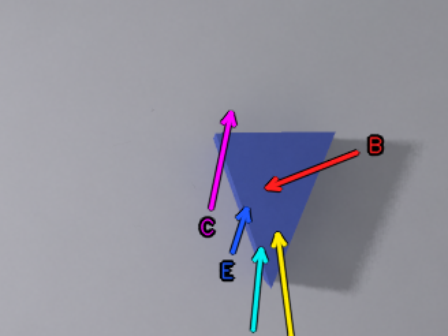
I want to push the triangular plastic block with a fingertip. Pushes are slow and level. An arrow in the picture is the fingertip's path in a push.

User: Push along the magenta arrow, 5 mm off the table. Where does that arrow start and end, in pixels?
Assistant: From (211, 208) to (230, 113)

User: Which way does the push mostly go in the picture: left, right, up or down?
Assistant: up

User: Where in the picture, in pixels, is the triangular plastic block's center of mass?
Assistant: (270, 186)

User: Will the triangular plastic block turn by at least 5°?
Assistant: Yes
